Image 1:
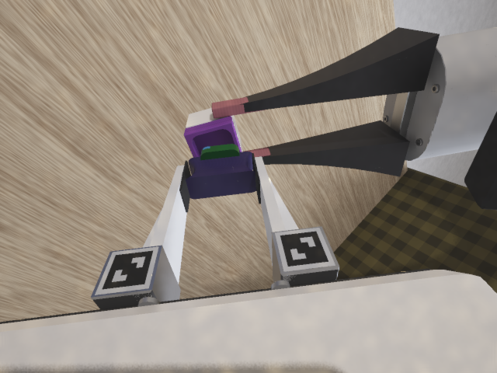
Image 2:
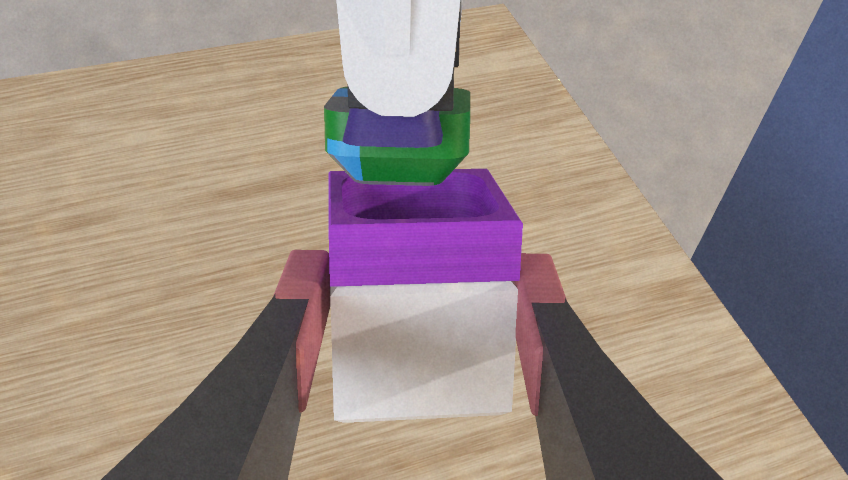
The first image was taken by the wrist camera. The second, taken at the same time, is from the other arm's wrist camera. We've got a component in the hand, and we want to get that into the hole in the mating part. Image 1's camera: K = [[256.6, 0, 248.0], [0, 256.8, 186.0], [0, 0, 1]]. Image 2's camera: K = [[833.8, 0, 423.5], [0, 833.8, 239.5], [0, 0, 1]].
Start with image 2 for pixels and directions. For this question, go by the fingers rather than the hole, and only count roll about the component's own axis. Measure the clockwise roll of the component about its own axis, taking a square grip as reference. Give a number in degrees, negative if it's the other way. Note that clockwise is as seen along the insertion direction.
-1
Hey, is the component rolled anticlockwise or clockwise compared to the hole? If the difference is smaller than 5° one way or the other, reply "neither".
clockwise
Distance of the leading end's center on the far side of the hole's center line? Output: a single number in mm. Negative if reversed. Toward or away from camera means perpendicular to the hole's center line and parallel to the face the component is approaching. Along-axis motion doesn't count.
-3.3
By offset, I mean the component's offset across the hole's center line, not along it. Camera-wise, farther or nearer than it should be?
Nearer
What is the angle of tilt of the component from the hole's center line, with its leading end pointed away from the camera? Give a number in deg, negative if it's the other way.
0
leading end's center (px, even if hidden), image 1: (221, 157)
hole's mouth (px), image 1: (215, 150)
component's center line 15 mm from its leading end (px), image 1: (221, 170)
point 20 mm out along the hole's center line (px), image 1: (215, 167)
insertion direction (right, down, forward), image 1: [-0.09, -0.60, 0.80]
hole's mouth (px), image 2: (417, 193)
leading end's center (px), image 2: (400, 172)
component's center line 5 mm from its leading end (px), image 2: (400, 142)
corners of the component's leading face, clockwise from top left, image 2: (362, 159), (445, 162), (442, 186), (351, 183)
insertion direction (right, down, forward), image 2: [-0.01, 0.93, 0.36]
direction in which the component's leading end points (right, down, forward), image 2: [-0.01, 0.94, 0.35]
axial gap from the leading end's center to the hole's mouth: 4.6 mm
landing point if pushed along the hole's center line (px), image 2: (400, 199)
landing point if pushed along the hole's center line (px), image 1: (221, 153)
